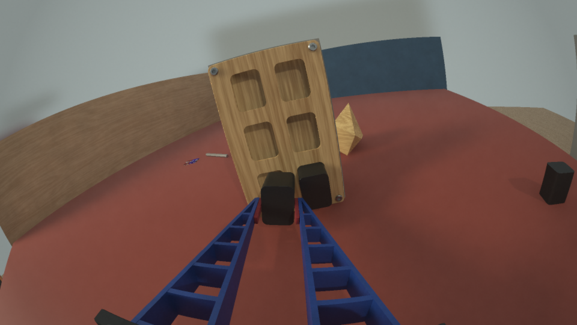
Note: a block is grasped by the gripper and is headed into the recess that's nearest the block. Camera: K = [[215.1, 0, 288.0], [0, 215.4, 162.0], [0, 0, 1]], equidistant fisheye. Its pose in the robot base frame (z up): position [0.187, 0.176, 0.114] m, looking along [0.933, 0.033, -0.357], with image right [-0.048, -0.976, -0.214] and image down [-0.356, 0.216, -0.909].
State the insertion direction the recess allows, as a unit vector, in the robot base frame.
[1.00, -0.05, 0.00]
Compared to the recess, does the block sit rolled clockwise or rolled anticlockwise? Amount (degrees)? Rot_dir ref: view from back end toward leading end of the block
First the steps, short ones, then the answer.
Across its leading end, its midline runs from [267, 189] to [294, 189]
Matched to the recess, that would run from [267, 191] to [294, 186]
So it's rolled about 12° clockwise
Answer: 12° clockwise
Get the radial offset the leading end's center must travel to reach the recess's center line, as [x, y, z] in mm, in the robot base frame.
[0.4, 7.3, -2.3]
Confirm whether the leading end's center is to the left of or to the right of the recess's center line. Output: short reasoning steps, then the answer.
Leading end at [280, 189], recess at [273, 187]
Gap along the axis ≈ 9.9 mm
Pushed straight in, it lands at [281, 183]
Its miss has a component of 7.2 px to the right
Scale that way ≈ 1.16 px/mm
Offset = 7.2 / 1.16 = 6.2 mm
Answer: Right
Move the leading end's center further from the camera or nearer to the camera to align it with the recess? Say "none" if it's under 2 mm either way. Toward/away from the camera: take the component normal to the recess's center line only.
Further
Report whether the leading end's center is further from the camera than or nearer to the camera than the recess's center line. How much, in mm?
4.5 mm nearer
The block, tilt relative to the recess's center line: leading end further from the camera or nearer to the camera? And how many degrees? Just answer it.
7° further
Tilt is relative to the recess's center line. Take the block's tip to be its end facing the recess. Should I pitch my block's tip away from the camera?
No.
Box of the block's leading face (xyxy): [266, 171, 294, 205]
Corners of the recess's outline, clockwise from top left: [256, 174], [282, 169], [290, 200], [265, 204]
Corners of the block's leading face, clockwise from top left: [266, 171], [294, 172], [294, 205], [267, 205]
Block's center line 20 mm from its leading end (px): [279, 199]
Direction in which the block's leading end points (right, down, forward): [0.04, -0.25, 0.97]
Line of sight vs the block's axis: 22°
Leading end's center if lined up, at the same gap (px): [272, 193]
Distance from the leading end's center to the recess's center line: 7.6 mm
